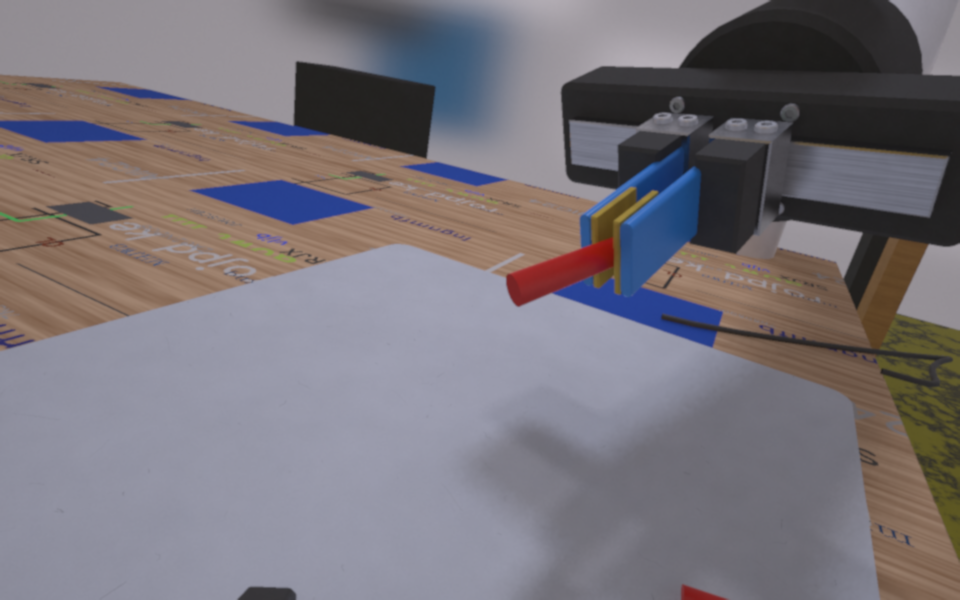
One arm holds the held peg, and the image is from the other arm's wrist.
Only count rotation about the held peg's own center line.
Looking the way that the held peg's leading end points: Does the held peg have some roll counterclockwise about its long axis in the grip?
no
